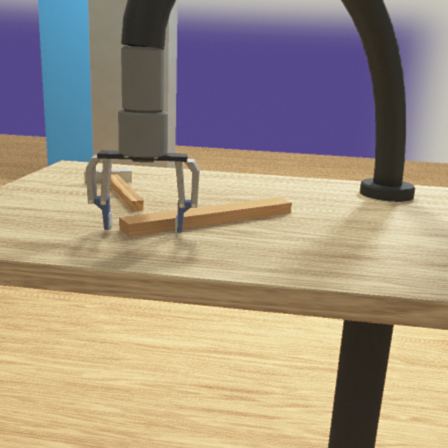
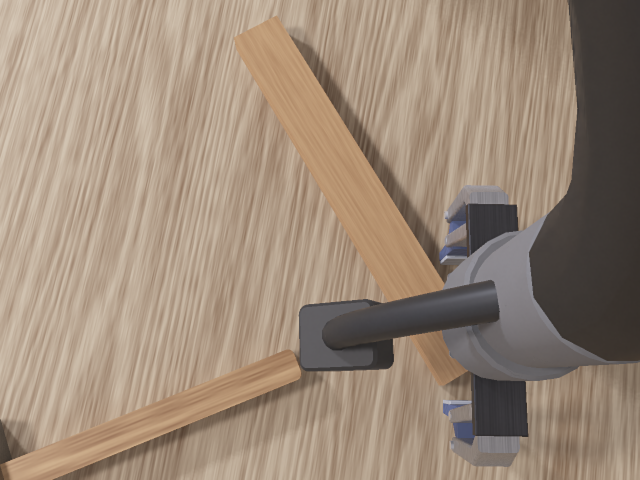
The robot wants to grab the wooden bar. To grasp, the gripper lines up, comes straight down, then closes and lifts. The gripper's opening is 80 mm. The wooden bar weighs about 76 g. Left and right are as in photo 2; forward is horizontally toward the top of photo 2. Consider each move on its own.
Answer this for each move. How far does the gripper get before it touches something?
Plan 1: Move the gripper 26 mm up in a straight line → All the way
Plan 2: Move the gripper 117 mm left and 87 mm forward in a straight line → About 15 mm
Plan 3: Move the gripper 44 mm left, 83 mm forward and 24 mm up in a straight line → About 10 mm
